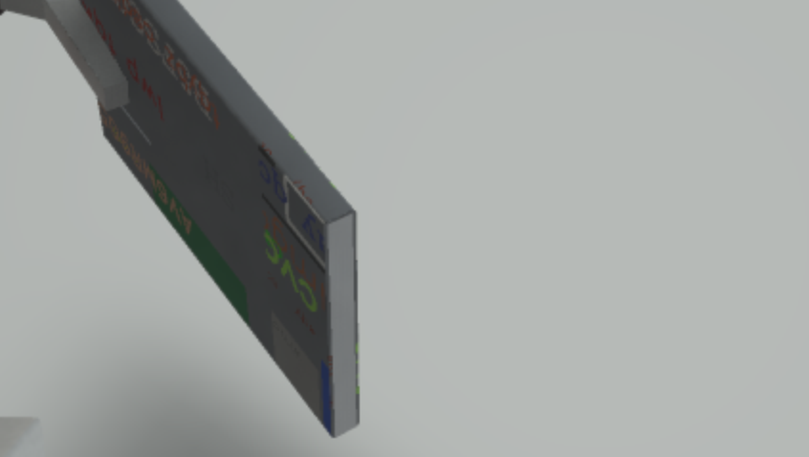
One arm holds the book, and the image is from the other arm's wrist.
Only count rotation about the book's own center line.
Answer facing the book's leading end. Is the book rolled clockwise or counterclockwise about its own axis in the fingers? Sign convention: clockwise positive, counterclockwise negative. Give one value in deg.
0

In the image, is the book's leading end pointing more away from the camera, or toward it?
Toward
